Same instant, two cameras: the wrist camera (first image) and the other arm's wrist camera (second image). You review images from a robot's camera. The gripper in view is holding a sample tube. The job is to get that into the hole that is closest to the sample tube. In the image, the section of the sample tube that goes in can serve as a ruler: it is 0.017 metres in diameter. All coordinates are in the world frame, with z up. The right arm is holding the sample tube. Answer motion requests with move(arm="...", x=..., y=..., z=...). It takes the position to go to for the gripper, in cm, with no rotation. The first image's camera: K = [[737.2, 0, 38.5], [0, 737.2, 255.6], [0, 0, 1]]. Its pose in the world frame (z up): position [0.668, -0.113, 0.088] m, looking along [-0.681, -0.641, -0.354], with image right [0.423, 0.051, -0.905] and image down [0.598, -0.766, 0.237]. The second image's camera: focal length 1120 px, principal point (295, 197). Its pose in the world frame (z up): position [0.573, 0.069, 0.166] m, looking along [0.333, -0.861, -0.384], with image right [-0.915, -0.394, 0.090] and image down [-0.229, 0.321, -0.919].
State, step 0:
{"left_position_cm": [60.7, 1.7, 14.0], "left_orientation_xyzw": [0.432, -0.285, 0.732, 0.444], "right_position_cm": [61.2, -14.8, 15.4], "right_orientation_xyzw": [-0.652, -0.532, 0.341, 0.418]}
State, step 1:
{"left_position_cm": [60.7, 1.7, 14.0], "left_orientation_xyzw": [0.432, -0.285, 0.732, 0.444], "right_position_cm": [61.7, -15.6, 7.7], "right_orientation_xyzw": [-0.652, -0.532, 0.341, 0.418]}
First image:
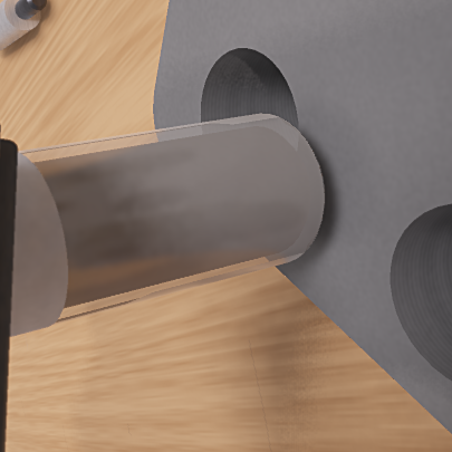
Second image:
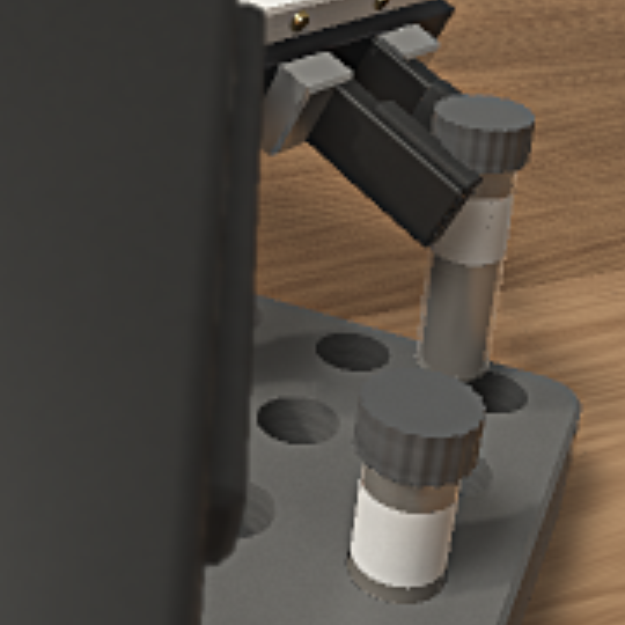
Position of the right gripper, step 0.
[61.2, -14.8, 15.4]
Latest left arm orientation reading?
[0.432, -0.285, 0.732, 0.444]
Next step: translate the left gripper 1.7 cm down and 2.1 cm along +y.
move(arm="left", x=60.7, y=3.8, z=12.3)
